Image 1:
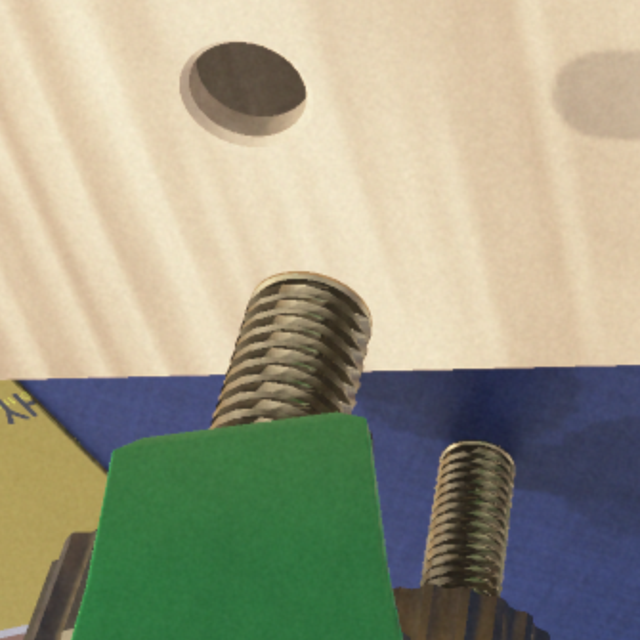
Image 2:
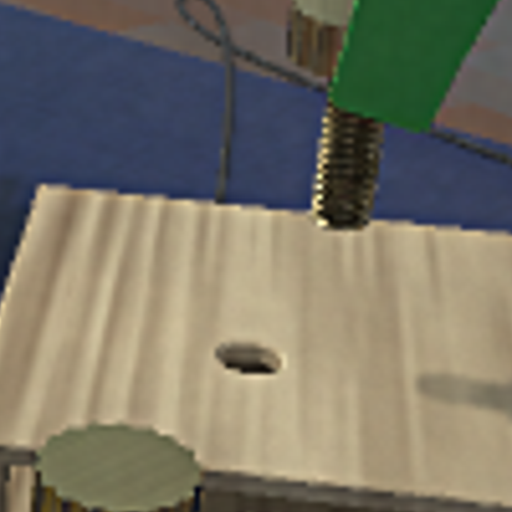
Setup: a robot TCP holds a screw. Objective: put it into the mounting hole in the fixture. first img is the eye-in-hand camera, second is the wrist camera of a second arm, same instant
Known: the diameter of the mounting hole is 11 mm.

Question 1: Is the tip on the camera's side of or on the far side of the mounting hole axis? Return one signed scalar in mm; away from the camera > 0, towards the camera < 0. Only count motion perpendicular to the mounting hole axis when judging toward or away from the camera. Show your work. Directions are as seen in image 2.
Image 2: tip at (340, 219), mounting hole at (251, 356)
Image 1: tip at (311, 312), mounting hole at (245, 95)
Let g be the gap along the axis, d the offset away from image 2's camera, and s the offset to the right in image 2
s ≈ 11.3 mm
In image 2 it looks 23.8 mm out along the axis: 0.88 g + 0.47 d - 0.01 s = 23.8
In image 1 it looks 14.2 mm out along the axis: 0.66 g - 0.67 d - 0.34 s = 14.2
Solving: g = 27.2 mm, d = -0.1 mm
Answer: -0.1

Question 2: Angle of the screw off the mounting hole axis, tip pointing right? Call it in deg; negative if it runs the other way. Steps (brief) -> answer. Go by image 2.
Tip at (340, 219)
10 mm back along its center line: (348, 162)
If it were straight, that would be at (349, 162)
The difference has a component of 1.1 px left
At about 6.37 px/mm, that's 1.1 / 6.37 = 0.2 mm
Its back end leans asin(0.2 / 10) = 1° that way, so its tip points right
Answer: 1
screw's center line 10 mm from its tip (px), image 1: (284, 413)
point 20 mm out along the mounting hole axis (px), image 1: (194, 248)
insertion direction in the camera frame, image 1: [0.19, -0.66, 0.72]
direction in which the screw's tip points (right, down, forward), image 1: [0.21, -0.67, 0.71]
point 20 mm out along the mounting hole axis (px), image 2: (265, 250)
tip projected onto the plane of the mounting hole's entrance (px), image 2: (317, 366)
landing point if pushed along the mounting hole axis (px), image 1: (366, 91)
